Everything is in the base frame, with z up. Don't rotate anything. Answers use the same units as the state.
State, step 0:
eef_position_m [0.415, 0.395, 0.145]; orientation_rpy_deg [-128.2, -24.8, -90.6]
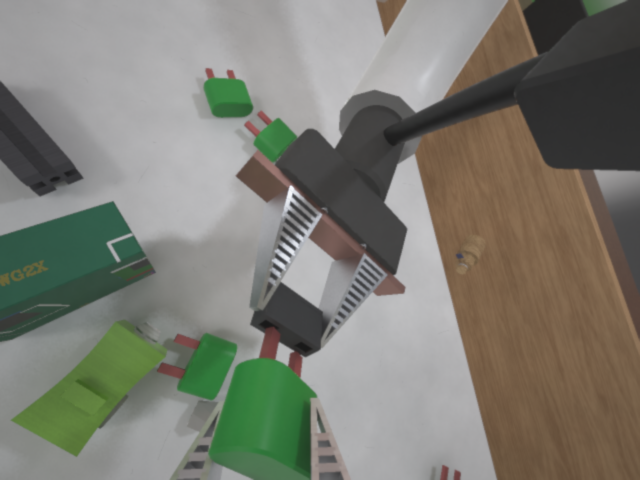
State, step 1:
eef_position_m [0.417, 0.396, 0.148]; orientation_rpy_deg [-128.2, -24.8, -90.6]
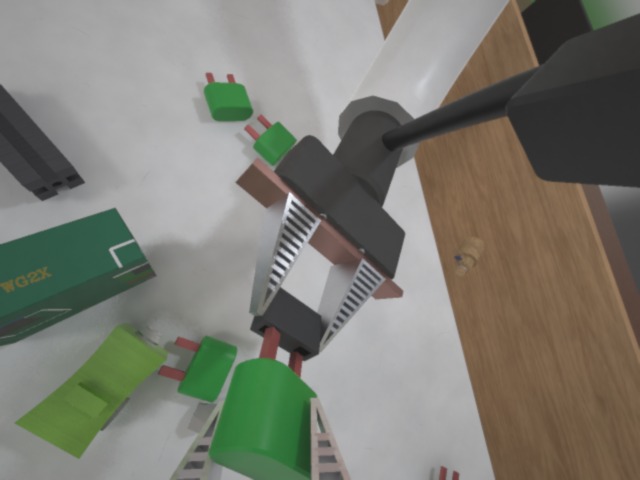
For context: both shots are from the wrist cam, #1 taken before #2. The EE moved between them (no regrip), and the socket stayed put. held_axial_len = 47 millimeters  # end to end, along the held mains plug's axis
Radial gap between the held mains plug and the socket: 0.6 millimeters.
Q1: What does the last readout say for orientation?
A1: [-128.2, -24.8, -90.6]

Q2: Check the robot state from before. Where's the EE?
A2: [0.417, 0.396, 0.148]

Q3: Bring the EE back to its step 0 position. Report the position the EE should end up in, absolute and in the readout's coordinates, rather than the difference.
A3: [0.415, 0.395, 0.145]
